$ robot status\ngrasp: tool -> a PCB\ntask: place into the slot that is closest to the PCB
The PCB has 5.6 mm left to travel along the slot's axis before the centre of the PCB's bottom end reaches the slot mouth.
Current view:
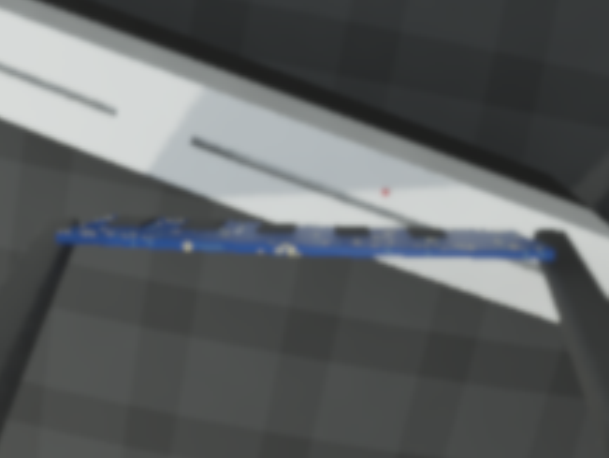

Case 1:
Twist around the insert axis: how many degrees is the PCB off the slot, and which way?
19°, counterclockwise

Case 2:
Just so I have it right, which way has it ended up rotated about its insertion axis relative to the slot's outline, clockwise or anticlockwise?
Anticlockwise

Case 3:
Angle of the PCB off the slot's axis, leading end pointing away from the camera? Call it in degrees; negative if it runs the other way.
11

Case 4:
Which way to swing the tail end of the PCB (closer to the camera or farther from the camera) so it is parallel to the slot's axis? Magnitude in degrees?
11° farther

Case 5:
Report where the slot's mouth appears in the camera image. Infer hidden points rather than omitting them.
(377, 210)

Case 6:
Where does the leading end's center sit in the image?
(311, 227)

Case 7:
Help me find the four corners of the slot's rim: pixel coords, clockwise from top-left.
(200, 139), (547, 266), (544, 275), (196, 148)

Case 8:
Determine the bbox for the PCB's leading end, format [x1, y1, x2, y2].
[123, 215, 503, 236]

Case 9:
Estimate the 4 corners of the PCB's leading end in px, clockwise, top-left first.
(123, 215), (503, 228), (503, 236), (123, 223)

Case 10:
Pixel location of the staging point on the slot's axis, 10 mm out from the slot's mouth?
(382, 223)

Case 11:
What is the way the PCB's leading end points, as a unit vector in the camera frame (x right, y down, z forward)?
[0.04, 0.03, 1.00]

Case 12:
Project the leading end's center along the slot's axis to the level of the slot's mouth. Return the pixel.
(311, 220)

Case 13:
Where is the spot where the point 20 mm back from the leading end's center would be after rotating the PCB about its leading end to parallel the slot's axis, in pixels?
(313, 257)

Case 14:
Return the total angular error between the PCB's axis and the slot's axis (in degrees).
11
